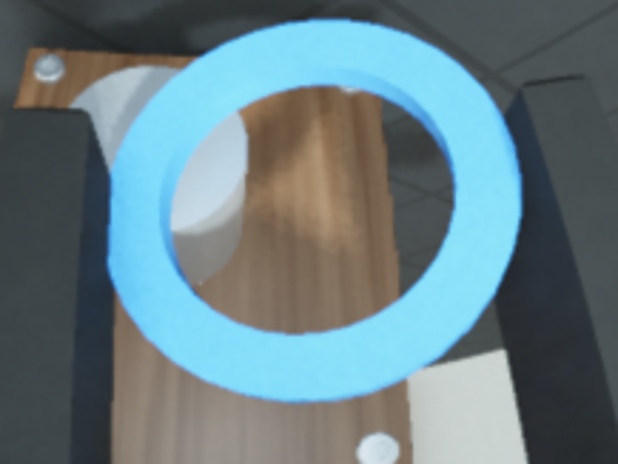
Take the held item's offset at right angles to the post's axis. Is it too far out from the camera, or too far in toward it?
Too far in toward the camera, 12.3 mm.
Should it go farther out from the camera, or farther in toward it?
Farther out from the camera, 12.3 mm.
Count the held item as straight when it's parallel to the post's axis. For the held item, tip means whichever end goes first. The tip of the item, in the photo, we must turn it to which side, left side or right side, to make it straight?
left
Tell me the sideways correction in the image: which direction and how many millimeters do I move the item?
Left, 19.3 mm
